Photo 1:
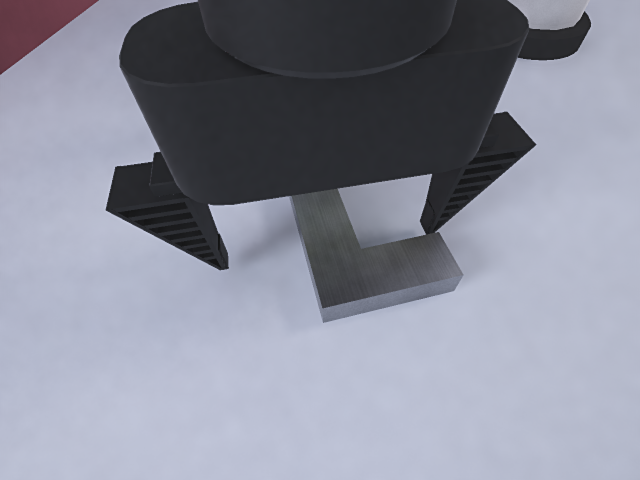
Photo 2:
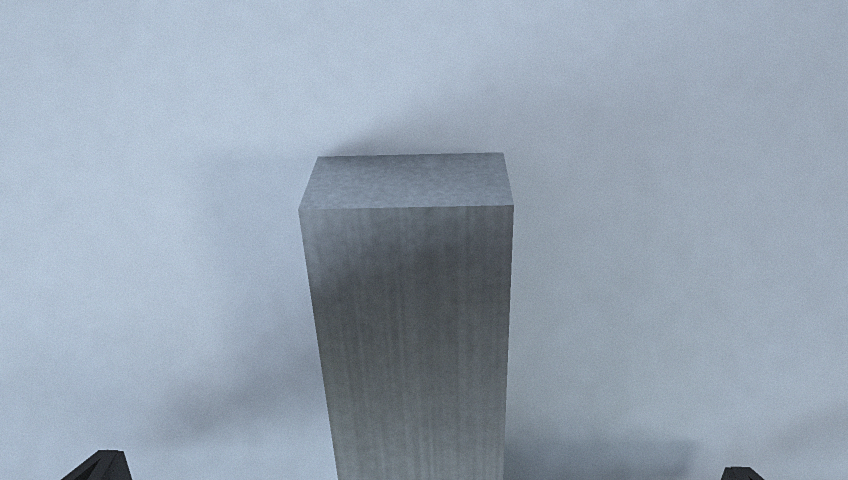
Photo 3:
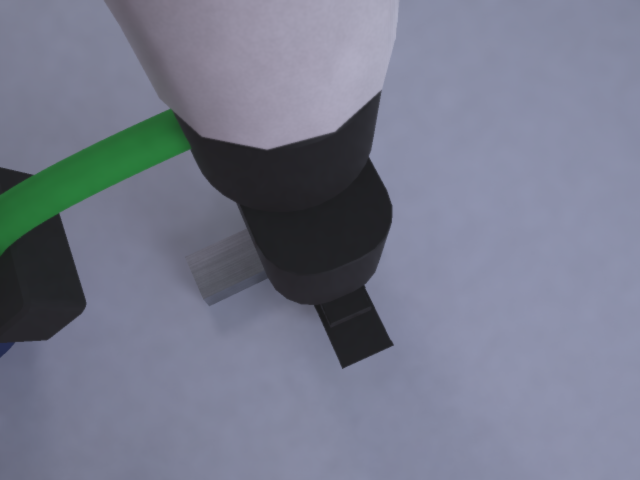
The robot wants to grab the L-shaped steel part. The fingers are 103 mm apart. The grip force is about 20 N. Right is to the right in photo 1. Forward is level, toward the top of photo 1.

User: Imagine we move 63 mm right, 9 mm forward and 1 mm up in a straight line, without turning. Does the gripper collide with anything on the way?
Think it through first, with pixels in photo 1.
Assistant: Path of the gripper's tip: [328, 244] to [446, 227]
Height above the table: 6 mm to 7 mm
After 40 mm, a finger hits the L-shaped steel part at [303, 233].
Answer: Yes.
